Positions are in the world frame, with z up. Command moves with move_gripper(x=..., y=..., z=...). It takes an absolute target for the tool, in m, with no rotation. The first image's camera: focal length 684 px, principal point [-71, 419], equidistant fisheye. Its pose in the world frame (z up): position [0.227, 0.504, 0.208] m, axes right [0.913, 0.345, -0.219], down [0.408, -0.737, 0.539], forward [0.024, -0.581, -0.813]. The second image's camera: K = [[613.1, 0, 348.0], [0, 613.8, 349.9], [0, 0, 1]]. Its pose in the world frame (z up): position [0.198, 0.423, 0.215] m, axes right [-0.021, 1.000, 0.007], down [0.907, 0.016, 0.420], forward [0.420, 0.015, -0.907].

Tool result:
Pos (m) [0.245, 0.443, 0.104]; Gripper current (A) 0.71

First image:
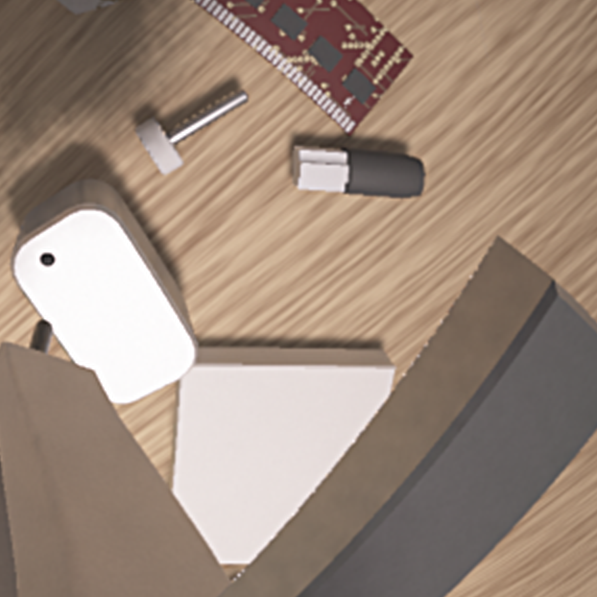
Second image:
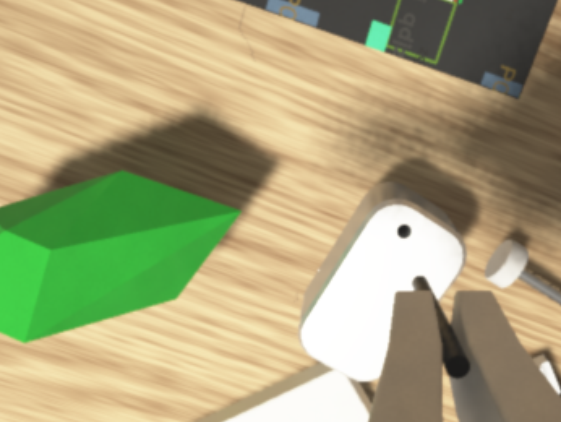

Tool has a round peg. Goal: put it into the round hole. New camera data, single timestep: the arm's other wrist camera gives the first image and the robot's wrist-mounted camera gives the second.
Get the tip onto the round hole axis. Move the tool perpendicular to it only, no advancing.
move_gripper(x=0.243, y=0.443, z=0.104)
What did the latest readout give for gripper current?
0.71 A
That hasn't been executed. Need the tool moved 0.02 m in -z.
move_gripper(x=0.245, y=0.443, z=0.084)
